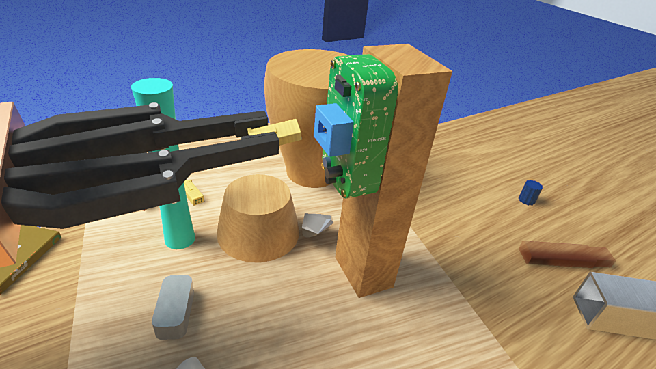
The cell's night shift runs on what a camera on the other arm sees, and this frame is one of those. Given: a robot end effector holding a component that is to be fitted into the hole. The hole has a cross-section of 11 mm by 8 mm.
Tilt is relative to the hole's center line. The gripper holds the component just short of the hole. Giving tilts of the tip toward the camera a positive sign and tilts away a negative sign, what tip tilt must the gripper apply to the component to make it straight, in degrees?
-12°
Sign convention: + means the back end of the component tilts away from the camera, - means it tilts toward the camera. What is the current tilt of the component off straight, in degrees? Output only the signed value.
+12
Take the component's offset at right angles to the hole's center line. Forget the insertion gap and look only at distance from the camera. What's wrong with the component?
Too far from the camera.
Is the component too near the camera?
No
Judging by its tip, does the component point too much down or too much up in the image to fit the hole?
up
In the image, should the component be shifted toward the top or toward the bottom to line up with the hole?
Toward the bottom
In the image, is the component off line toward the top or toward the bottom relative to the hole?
Toward the top
